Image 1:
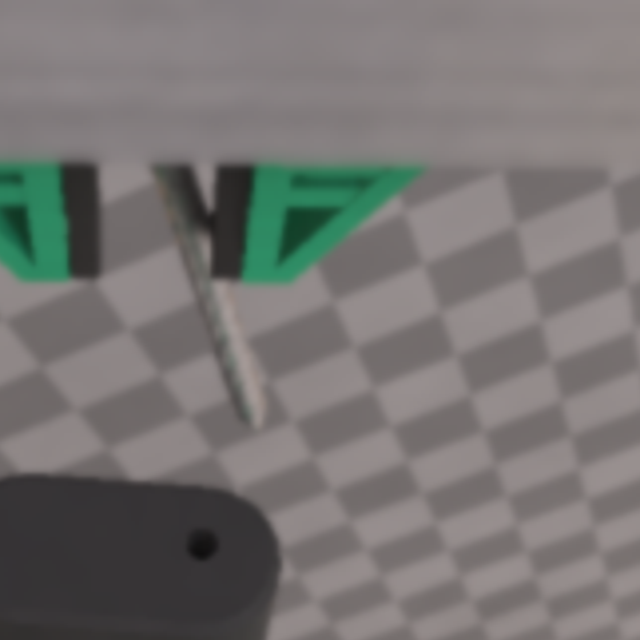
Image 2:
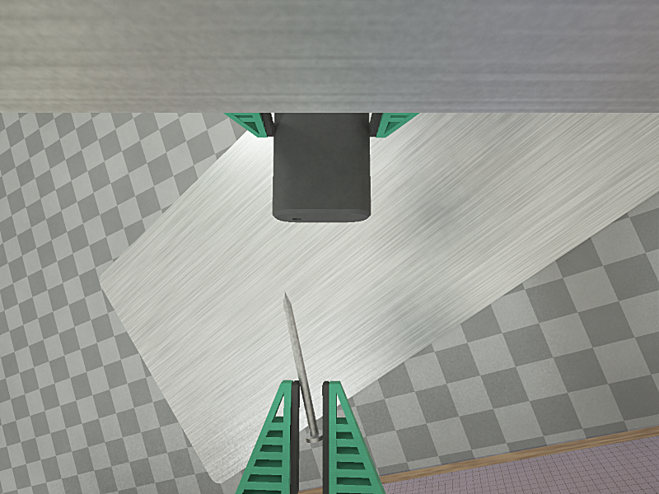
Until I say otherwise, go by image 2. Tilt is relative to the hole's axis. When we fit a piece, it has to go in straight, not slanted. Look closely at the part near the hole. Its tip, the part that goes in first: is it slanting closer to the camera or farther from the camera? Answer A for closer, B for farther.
A

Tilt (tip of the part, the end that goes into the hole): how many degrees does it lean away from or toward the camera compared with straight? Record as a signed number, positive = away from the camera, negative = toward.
-2°

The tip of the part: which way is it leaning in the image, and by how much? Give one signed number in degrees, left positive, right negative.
13°

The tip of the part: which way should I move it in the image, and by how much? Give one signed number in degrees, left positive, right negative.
-13°

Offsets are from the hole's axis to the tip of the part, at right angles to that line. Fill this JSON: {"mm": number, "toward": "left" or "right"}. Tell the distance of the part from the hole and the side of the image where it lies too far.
{"mm": 3, "toward": "left"}

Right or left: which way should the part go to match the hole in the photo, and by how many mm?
Right, 3 mm

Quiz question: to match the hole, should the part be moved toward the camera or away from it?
Toward it
